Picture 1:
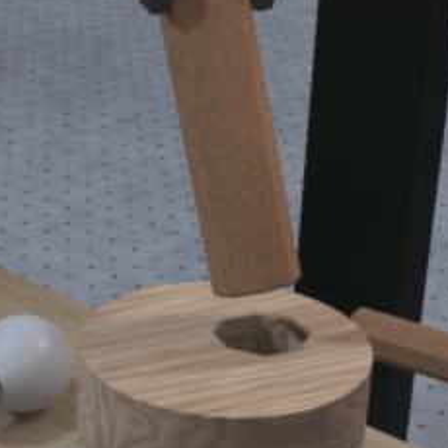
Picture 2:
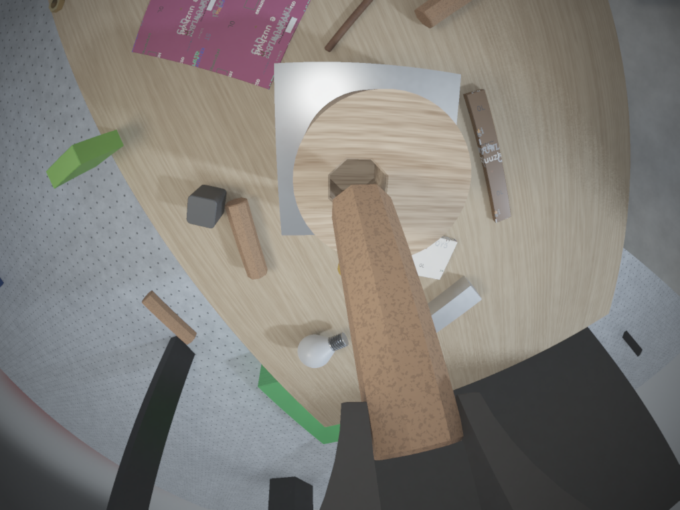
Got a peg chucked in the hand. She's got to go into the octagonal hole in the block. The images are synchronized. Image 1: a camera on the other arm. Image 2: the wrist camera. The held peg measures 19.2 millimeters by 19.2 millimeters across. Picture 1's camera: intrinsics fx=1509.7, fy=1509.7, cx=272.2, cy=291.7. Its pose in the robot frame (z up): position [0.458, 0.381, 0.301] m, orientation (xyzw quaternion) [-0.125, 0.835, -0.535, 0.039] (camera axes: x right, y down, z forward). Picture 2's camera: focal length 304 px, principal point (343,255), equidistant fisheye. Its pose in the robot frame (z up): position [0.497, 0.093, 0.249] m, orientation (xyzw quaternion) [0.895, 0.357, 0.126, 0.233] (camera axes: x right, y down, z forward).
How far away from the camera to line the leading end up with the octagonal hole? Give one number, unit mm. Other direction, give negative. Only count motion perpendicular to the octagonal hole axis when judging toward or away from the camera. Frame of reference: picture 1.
-2.9
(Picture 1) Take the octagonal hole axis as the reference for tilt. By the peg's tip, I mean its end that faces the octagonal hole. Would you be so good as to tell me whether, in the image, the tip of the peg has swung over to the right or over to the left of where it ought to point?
It has swung 14.7° over to the right.
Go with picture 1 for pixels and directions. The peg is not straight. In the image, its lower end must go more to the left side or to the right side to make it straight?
left
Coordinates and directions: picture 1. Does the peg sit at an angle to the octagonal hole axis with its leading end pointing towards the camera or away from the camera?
towards
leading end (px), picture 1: (257,287)
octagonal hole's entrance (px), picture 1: (261,332)
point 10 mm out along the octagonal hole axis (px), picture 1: (264,293)
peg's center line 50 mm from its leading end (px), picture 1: (216,71)
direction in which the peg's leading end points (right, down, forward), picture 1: [0.18, 0.97, 0.16]
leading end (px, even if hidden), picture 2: (360,205)
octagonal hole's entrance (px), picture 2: (358,186)
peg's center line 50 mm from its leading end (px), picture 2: (396,350)
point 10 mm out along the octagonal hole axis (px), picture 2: (361,196)
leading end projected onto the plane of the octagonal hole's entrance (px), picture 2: (357,195)
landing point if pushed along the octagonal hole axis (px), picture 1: (255,326)
